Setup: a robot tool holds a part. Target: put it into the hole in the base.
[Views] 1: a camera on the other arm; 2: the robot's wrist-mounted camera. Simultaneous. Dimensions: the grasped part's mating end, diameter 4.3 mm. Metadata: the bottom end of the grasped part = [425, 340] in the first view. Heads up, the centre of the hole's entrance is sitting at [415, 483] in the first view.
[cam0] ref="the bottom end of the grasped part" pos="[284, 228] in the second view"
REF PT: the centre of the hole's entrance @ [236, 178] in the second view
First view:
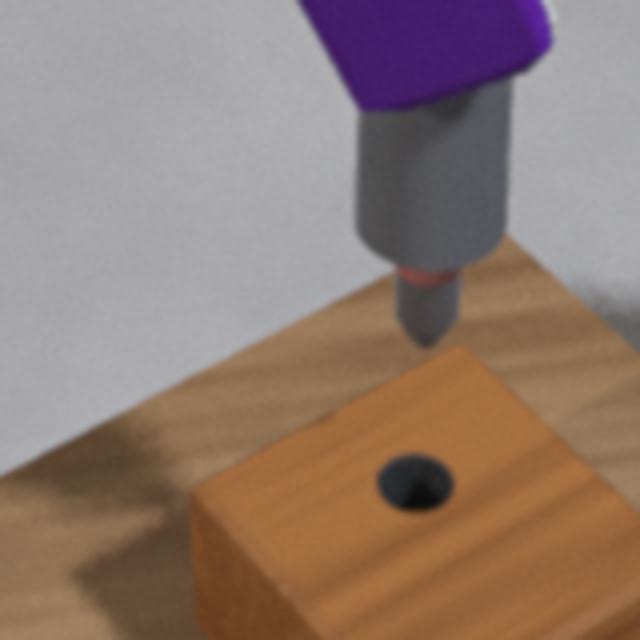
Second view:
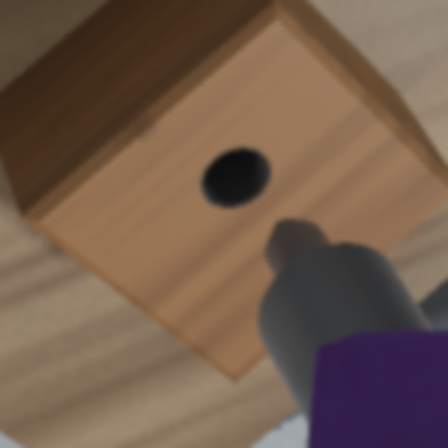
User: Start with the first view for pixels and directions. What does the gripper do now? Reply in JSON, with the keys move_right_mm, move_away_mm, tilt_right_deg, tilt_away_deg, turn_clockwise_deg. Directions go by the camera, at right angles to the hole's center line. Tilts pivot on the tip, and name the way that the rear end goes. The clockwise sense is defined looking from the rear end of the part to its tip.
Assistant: {"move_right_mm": -0.1, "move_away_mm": -2.9, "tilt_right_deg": 1, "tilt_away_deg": -4, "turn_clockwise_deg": 0}
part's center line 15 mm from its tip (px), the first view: [432, 158]
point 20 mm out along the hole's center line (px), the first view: [427, 274]
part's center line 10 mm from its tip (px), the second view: [329, 306]
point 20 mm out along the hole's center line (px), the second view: [322, 343]
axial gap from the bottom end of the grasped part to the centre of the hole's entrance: 11.0 mm
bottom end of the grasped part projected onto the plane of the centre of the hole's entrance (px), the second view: [238, 144]
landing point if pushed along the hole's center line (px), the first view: [419, 450]

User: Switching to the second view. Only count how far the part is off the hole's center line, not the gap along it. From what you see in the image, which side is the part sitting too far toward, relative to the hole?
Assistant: The right

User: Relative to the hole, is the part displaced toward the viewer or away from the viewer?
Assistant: Toward the viewer

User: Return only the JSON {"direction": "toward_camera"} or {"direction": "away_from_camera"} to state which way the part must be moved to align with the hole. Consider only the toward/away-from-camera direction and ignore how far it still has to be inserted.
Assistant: {"direction": "away_from_camera"}
